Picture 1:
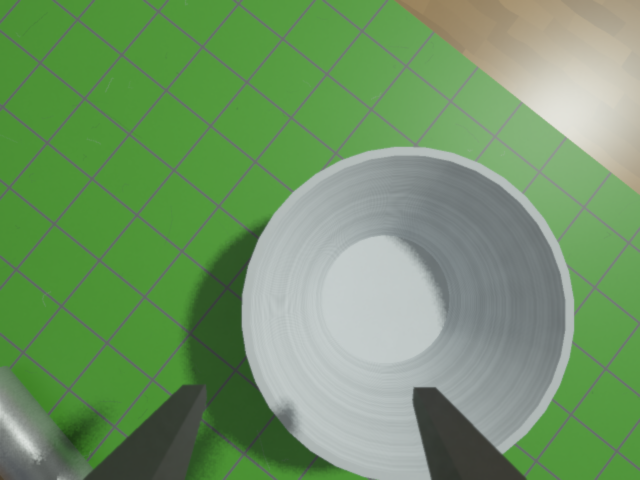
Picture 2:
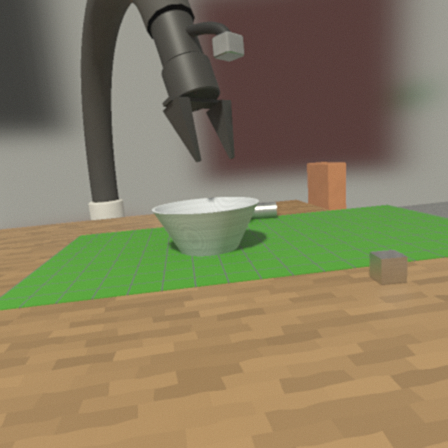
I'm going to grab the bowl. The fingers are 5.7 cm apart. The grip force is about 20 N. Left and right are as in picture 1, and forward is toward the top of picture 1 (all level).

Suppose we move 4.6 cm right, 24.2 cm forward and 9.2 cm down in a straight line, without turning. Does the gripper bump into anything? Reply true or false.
false
